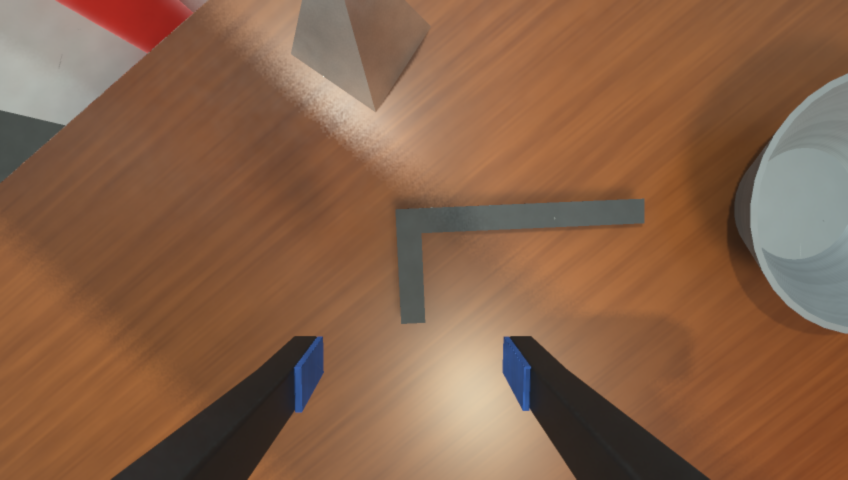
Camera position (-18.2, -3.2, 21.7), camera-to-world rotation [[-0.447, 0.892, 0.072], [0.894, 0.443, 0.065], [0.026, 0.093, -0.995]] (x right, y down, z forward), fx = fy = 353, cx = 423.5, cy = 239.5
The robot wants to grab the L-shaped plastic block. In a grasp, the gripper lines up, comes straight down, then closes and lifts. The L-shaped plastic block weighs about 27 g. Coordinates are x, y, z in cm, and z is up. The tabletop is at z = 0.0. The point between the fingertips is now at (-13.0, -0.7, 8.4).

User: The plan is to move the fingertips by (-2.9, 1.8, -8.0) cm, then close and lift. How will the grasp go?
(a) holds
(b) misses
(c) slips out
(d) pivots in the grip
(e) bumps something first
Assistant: e

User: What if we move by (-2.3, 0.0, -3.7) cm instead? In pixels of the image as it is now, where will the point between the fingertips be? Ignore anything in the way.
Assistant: (434, 282)

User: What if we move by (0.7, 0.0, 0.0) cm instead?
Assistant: (405, 370)
